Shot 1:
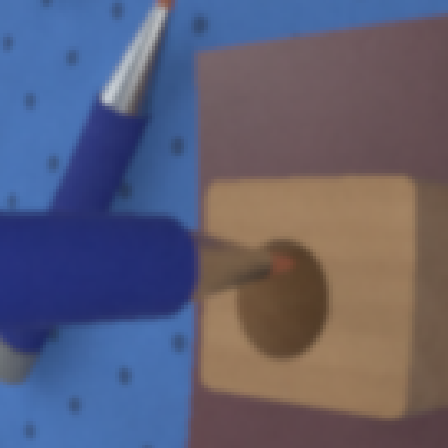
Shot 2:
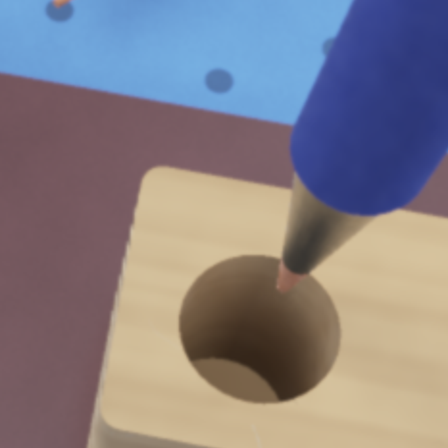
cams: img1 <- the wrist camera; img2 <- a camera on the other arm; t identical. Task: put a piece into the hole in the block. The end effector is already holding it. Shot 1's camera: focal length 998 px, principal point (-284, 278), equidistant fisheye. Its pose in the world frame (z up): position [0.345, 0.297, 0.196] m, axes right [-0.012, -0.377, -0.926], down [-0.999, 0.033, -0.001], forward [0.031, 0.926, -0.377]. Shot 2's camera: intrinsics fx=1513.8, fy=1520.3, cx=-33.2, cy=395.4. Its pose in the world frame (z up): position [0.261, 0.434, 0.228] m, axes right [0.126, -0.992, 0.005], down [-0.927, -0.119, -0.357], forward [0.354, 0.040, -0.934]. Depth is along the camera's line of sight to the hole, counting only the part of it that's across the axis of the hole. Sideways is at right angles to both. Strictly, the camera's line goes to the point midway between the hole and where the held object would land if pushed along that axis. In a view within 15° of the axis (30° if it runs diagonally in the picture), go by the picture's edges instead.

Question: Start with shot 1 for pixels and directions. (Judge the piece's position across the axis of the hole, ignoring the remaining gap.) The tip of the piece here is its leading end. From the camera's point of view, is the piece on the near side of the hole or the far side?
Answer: The near side.

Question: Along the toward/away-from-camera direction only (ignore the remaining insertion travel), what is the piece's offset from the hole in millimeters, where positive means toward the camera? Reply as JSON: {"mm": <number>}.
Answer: {"mm": 2.5}

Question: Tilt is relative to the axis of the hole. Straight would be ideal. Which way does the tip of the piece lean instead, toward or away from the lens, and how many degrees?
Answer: Away from the lens, 2°

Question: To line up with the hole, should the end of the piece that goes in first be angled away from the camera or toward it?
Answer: toward

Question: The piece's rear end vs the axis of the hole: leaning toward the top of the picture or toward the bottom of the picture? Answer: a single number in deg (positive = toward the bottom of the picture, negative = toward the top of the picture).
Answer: 1
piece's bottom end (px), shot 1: (291, 263)
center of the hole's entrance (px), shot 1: (281, 299)
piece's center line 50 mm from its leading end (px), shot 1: (102, 267)
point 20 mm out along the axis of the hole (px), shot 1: (213, 301)
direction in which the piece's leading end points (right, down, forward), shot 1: [0.91, -0.02, 0.40]
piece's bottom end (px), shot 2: (283, 287)
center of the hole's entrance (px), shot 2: (259, 327)
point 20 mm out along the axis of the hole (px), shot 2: (290, 260)
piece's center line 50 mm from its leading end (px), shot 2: (395, 91)
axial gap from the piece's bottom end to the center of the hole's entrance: 0.0002 m
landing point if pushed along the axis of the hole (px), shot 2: (282, 287)
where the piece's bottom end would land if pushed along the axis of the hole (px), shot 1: (292, 263)

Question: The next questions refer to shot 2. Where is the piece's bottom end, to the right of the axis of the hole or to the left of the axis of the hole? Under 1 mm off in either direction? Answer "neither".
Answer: neither
